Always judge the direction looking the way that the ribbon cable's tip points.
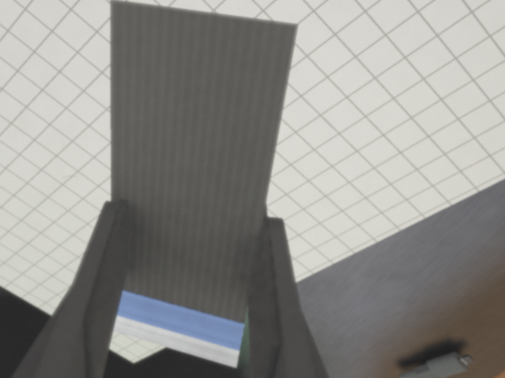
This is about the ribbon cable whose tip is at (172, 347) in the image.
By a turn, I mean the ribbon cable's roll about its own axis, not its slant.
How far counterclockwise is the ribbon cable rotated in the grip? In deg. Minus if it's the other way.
-13

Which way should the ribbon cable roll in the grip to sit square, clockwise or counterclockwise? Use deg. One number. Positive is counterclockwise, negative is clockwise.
13
